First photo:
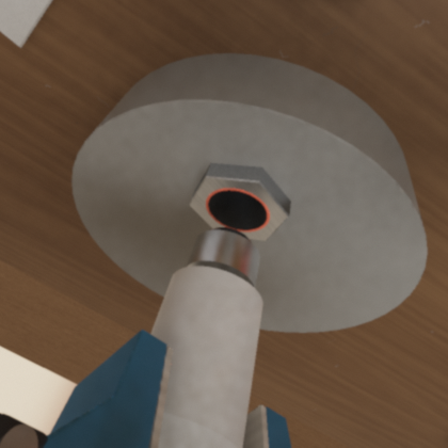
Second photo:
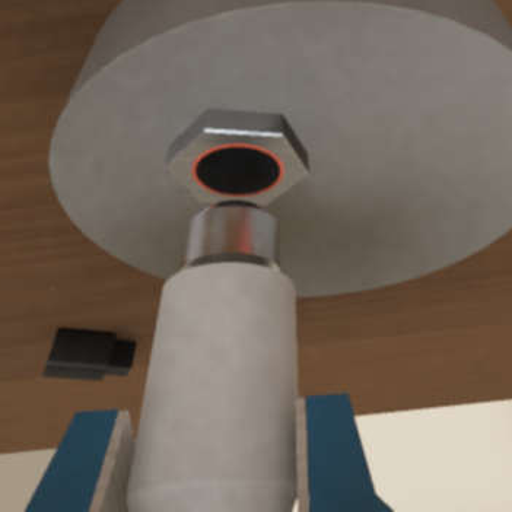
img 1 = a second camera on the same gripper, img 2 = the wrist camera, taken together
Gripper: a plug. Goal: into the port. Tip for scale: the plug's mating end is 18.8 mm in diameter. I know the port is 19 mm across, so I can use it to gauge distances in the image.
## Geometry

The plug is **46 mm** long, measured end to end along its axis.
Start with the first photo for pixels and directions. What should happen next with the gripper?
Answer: It's lined up and straight, so push it straight in.
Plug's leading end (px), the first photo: (229, 241)
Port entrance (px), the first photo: (237, 210)
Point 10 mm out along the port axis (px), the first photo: (229, 240)
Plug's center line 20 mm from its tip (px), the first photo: (209, 320)
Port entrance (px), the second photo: (238, 171)
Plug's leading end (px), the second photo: (234, 216)
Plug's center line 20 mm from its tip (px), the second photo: (226, 331)
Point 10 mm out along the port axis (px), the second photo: (235, 215)
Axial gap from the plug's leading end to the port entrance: 10.2 mm
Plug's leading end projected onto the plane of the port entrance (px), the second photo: (238, 171)
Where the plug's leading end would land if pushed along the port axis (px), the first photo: (237, 210)
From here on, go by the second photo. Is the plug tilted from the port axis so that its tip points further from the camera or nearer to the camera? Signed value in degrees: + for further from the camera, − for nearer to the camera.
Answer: 0
